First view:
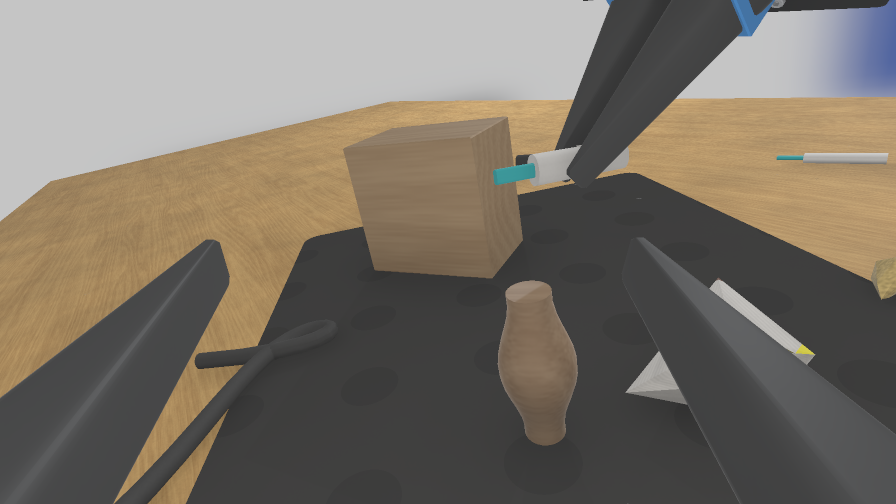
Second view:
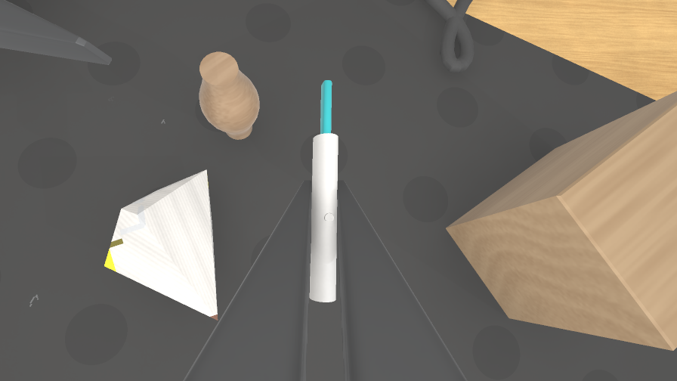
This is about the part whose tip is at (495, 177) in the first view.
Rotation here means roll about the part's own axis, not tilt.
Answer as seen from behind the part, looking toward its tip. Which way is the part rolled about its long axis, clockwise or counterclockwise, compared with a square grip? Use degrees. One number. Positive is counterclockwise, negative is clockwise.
-14

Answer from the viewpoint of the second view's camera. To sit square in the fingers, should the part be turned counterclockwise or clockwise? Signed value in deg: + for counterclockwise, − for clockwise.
14

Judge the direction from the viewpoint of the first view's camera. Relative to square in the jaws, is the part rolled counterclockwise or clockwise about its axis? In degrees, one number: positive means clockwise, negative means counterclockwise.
-14
